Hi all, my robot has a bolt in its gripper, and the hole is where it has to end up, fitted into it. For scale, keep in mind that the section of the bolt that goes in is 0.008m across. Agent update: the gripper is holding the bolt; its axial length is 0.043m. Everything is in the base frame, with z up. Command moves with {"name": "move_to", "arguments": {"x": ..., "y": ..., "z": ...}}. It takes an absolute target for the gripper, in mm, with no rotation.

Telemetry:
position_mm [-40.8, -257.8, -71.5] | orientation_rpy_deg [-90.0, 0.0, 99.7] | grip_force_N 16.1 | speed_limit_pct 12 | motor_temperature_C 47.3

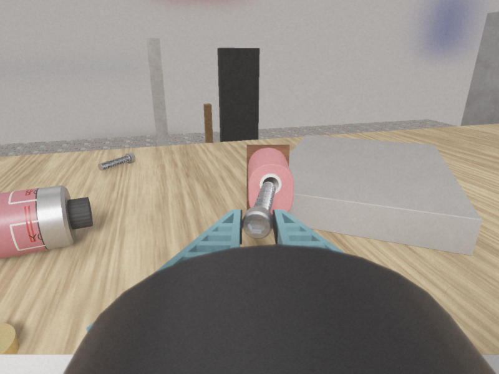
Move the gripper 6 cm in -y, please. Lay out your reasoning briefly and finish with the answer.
Now at [-40.8, -257.8, -71.5]
Move by [0.0, -60.0, 0.0]
x: -40.8 + 0.0 = -40.8
y: -257.8 - 60.0 = -317.8
z: -71.5 + 0.0 = -71.5
=> {"name": "move_to", "arguments": {"x": -40.8, "y": -317.8, "z": -71.5}}
